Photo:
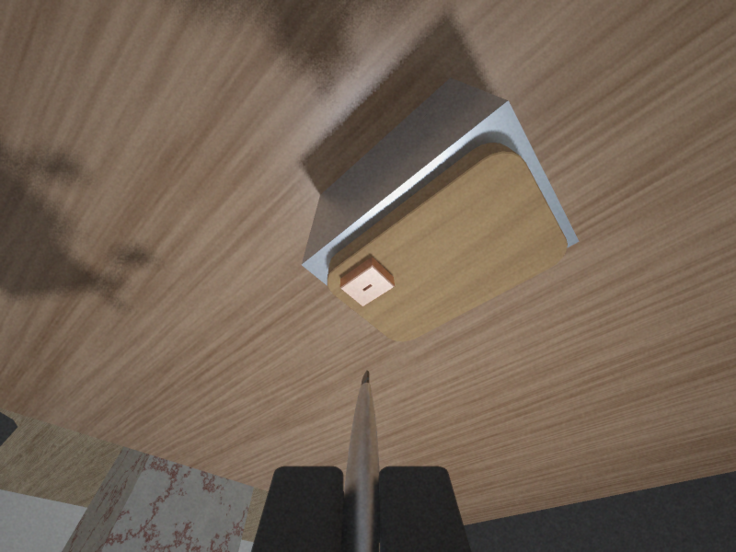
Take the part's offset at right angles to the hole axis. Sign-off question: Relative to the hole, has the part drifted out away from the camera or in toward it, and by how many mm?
In toward the camera, 8.8 mm
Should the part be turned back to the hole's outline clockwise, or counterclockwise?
clockwise
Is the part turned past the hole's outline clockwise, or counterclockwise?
counterclockwise
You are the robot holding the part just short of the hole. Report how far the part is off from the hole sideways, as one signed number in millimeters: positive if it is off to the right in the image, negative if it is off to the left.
-1.0 mm
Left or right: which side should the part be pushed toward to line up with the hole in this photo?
right
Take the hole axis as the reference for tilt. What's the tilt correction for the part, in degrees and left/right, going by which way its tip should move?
2° left
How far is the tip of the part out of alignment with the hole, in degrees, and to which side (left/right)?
2 degrees, right
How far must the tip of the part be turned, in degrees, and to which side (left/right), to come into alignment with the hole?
2 degrees, left
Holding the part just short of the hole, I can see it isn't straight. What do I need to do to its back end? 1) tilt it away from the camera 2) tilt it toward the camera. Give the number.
1
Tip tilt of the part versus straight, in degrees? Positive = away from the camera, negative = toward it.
+15°
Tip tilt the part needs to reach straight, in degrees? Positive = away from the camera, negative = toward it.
-15°
